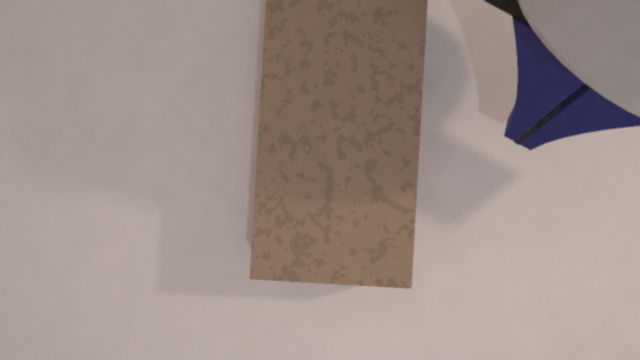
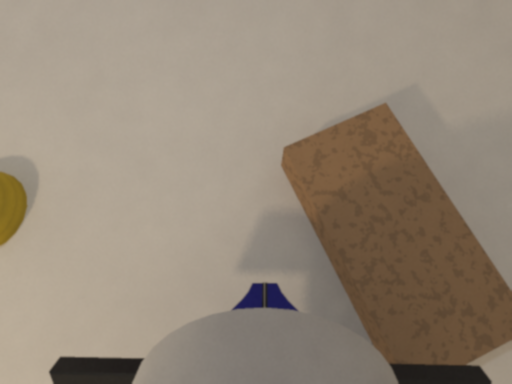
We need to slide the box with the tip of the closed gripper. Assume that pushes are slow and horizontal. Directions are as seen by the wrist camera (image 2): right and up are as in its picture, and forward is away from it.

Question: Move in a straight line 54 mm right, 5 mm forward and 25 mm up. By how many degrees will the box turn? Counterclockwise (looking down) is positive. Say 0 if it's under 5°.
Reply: 0

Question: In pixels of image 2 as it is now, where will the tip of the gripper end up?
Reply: [372, 237]

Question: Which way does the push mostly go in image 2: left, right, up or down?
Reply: right
